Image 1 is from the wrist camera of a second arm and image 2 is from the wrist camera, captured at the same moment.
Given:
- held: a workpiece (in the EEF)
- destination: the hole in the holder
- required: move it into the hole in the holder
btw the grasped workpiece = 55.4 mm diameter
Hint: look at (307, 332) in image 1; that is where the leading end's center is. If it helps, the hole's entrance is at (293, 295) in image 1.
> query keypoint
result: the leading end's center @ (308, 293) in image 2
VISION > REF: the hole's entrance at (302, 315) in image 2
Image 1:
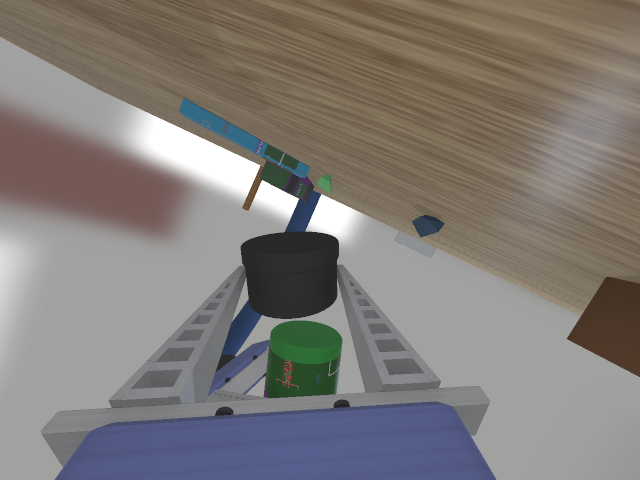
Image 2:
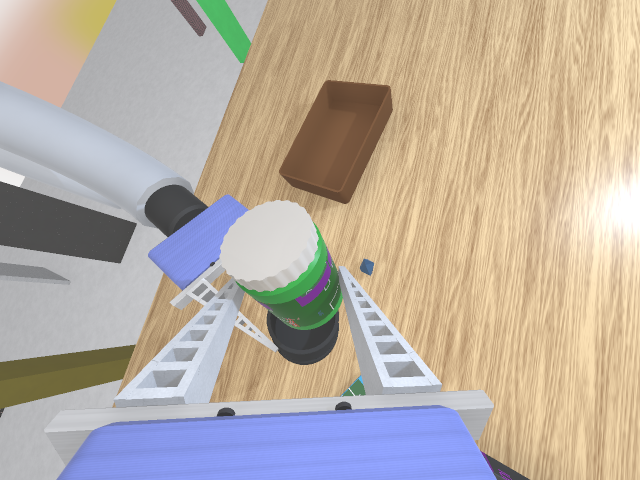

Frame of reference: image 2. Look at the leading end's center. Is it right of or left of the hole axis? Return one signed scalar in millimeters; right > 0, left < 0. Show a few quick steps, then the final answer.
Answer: Leading end at (308, 293), hole at (302, 315)
Gap along the axis ≈ 32.9 mm
Pushed straight in, it lands at (310, 309)
Its miss has a component of 8.6 px right
Scale that way ≈ 1.14 px/mm
Offset = 8.6 / 1.14 = 7.5 mm
Answer: 7.5
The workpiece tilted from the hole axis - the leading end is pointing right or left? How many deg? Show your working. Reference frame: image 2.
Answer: Leading end at (308, 293)
50 mm back along its center line: (283, 261)
If it were straight, that would be at (305, 260)
The difference has a component of 21.3 px left
At about 1.65 px/mm, that's 21.3 / 1.65 = 12.9 mm
Its tail end leans asin(12.9 / 50) = 15° that way, so its leading end points right
Answer: 15° right
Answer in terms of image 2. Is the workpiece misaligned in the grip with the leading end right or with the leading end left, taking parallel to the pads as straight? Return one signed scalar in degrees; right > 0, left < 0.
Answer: 20
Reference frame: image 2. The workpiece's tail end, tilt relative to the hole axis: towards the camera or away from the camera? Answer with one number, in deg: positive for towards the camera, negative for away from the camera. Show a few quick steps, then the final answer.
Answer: Leading end at (308, 293)
50 mm back along its center line: (283, 261)
If it were straight, that would be at (305, 260)
The difference has a component of 3.7 px away from the camera
At about 1.39 px/mm, that's 3.7 / 1.39 = 2.7 mm
Its tail end leans asin(2.7 / 50) = 3° that way, so its leading end points towards the camera
Answer: -3
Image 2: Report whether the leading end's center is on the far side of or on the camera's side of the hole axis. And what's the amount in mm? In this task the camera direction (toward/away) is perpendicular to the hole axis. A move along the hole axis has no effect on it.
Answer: 3.9 mm to the far side
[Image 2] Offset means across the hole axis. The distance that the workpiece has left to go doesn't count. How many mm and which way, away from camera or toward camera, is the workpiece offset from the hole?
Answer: 3.9 mm away from the camera.
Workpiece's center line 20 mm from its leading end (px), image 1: (304, 358)
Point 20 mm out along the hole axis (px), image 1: (295, 319)
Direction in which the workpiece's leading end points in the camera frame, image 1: [0.11, -0.99, -0.01]
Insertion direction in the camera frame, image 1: [-0.03, -0.97, -0.23]
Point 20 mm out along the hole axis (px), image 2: (301, 306)
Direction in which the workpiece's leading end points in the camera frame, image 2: [0.27, 0.57, 0.77]
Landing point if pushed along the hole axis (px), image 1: (305, 293)
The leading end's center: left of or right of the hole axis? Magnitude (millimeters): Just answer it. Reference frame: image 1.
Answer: 8.2 mm right
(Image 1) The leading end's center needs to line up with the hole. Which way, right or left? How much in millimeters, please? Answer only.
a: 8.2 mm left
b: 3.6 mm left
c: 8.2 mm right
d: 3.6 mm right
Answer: a
